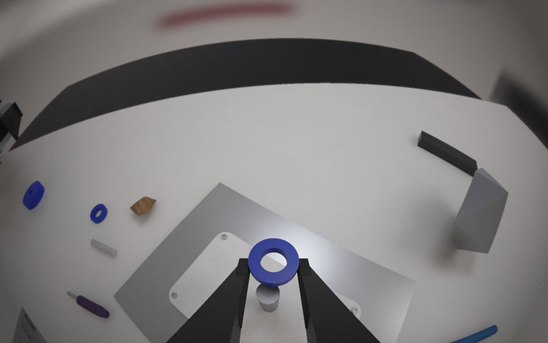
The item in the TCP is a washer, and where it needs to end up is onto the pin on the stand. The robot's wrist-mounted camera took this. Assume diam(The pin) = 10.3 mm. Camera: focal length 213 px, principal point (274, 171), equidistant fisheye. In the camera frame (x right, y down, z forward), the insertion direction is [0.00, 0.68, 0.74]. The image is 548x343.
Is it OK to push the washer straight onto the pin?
Not yet. Swing the washer's tail end 6 degrees down in the image, pivoting on its lower end. Shift the washer 2.4 mm left and 11.8 mm down in the image. Then slide it straight on.
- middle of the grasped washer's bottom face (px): (273, 264)
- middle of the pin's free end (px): (267, 292)
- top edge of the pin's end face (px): (268, 281)
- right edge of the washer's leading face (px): (298, 263)
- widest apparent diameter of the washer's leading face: 49 px
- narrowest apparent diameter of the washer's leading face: 43 px
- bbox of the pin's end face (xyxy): [255, 281, 279, 304]
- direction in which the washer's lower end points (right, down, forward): [0.00, 0.75, 0.67]
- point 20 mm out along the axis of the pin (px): (266, 282)
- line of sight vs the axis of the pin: 10 degrees
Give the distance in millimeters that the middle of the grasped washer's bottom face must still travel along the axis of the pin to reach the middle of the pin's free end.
Hard to tell from nearly end-on: probably 2 to 13 mm. A look from the side would settle it.
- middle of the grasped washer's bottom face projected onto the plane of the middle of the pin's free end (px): (273, 267)
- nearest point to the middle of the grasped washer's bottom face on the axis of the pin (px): (267, 290)
